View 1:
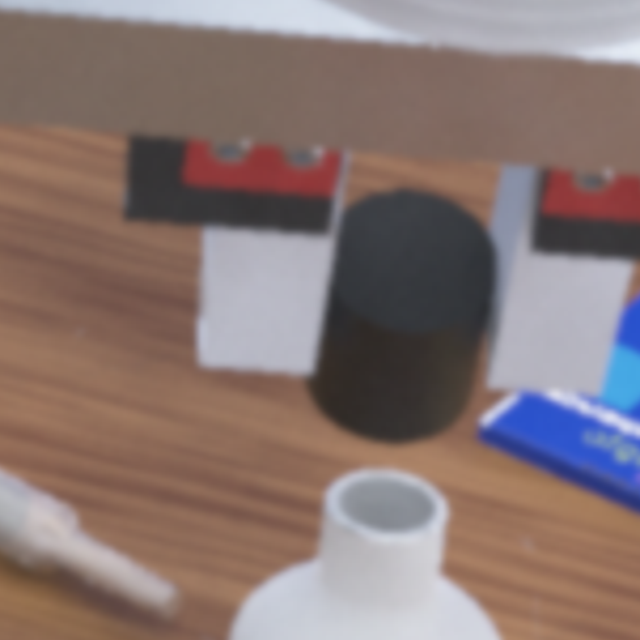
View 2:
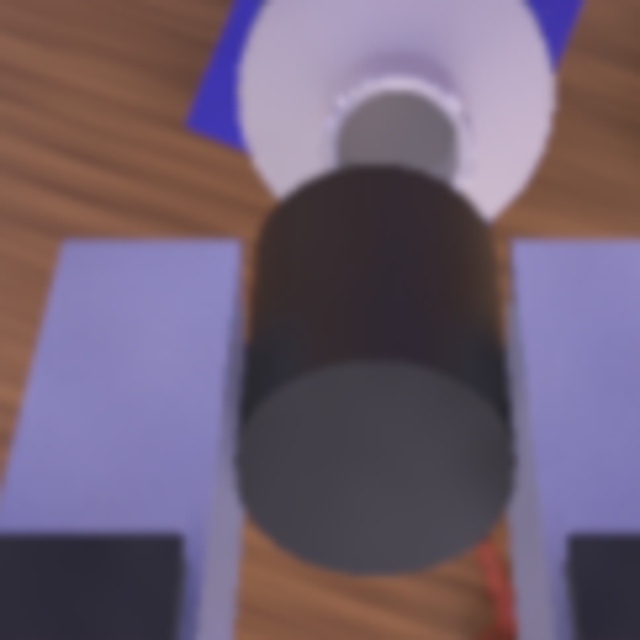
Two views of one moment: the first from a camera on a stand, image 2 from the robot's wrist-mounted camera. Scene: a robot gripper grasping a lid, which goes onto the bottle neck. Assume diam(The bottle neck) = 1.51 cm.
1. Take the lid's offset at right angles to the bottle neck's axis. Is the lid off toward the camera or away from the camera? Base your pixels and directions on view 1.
toward the camera

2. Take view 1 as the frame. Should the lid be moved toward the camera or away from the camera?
away from the camera

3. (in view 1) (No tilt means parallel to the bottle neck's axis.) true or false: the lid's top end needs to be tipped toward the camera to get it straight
false

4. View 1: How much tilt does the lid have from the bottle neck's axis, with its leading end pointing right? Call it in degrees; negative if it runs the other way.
-2

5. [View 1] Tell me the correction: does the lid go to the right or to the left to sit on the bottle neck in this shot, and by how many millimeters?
To the right, 2 millimeters
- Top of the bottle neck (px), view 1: [386, 504]
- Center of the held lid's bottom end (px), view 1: [388, 375]
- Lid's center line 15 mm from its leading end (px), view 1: [403, 301]
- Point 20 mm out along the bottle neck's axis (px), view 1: [404, 369]
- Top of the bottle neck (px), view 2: [397, 152]
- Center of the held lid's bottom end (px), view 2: [375, 261]
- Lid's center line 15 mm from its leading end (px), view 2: [375, 390]
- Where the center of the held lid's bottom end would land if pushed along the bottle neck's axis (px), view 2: [375, 187]
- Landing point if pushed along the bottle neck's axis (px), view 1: [370, 519]

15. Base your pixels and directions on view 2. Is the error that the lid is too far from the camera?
Yes

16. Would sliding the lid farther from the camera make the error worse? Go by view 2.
Yes
